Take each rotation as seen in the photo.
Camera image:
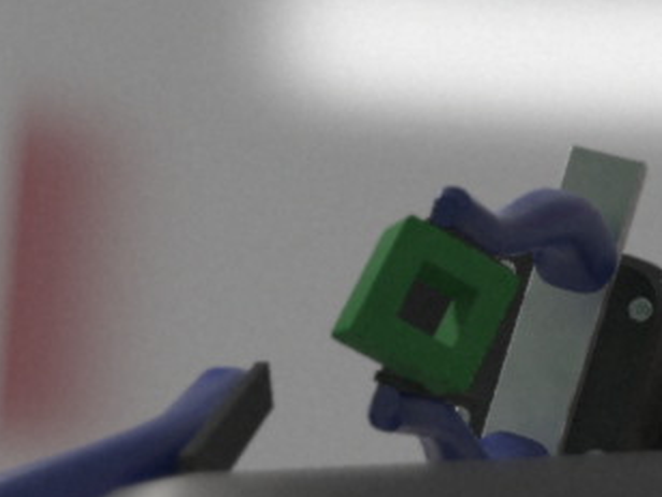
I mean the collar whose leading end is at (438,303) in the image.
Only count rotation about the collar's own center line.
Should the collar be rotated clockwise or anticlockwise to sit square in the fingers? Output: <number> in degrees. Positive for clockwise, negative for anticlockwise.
-11
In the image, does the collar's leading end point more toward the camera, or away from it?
Toward
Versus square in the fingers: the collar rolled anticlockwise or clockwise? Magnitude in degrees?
11 degrees clockwise
